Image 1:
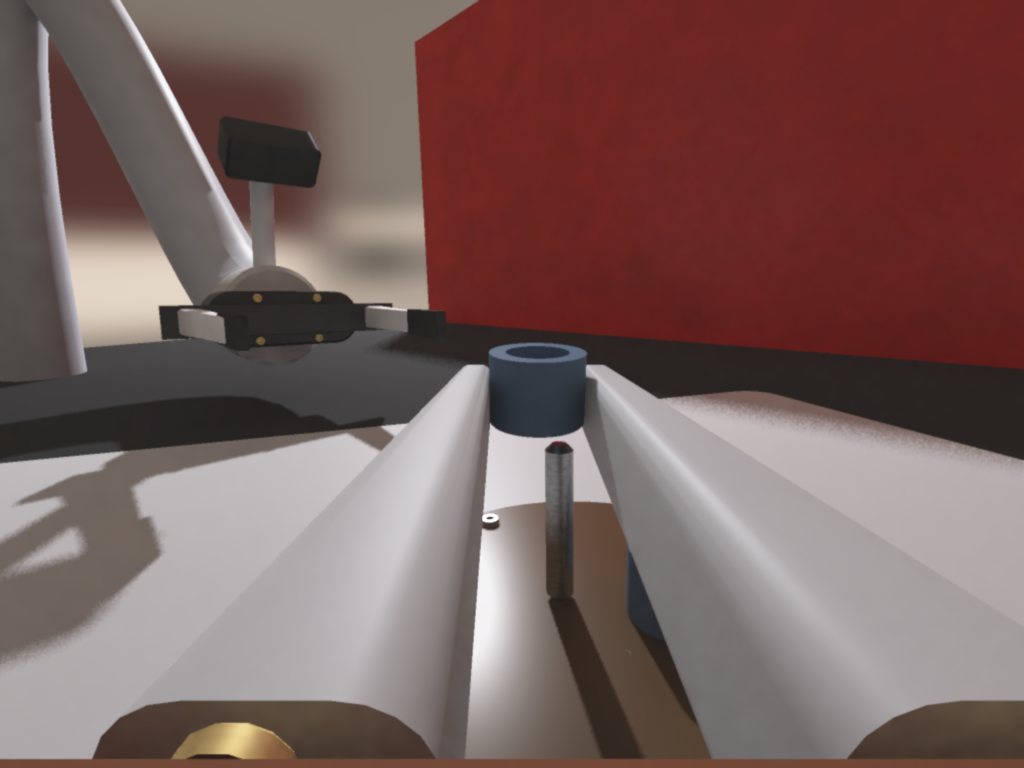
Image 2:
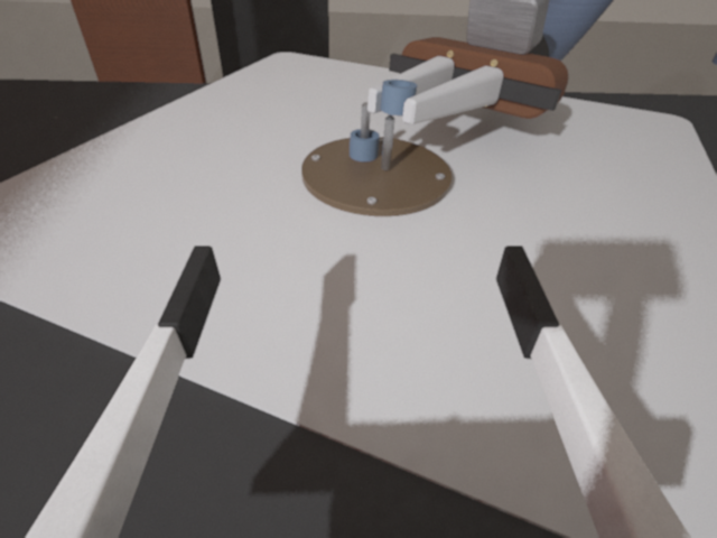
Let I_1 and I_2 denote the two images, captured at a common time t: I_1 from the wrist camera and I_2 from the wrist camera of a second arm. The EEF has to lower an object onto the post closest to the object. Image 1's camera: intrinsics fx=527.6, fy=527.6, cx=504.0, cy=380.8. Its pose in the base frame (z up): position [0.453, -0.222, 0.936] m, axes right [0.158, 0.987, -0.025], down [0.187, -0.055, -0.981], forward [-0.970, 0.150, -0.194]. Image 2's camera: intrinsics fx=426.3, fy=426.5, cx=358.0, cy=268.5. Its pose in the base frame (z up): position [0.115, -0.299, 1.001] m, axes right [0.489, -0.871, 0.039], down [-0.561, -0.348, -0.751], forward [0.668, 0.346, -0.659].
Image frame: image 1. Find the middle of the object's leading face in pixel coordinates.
[536, 421]

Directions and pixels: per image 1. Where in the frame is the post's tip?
[559, 443]

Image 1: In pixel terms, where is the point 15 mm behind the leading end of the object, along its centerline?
[537, 352]

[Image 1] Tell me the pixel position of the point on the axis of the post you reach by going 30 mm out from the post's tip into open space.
[558, 300]

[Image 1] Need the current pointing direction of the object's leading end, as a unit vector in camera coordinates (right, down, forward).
[0.00, 0.97, 0.25]

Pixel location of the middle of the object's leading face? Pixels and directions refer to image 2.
[396, 110]

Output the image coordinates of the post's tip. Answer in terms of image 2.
[390, 116]

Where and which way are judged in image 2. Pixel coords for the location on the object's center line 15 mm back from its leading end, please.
[399, 83]

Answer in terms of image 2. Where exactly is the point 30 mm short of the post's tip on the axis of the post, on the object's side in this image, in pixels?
[394, 63]

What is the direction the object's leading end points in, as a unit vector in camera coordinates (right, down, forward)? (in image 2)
[-0.06, 0.79, 0.61]

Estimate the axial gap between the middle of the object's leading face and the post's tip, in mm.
4.7 mm

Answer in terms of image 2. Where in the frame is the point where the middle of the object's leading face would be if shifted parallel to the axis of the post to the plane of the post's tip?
[396, 118]

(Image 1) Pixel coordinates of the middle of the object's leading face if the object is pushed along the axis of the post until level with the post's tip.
[536, 443]

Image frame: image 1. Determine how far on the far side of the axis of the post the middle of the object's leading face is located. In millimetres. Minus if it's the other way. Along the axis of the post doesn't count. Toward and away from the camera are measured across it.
0.1

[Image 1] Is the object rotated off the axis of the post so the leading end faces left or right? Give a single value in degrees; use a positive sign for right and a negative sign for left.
-2

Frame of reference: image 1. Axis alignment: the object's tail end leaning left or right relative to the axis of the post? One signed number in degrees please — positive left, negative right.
-2

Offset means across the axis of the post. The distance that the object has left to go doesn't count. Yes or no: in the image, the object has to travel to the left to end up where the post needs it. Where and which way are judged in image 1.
No

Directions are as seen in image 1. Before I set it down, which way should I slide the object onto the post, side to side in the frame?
Right

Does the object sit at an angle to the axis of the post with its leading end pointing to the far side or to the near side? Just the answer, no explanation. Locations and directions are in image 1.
Far side

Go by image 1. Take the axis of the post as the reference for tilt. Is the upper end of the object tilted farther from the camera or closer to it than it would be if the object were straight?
closer
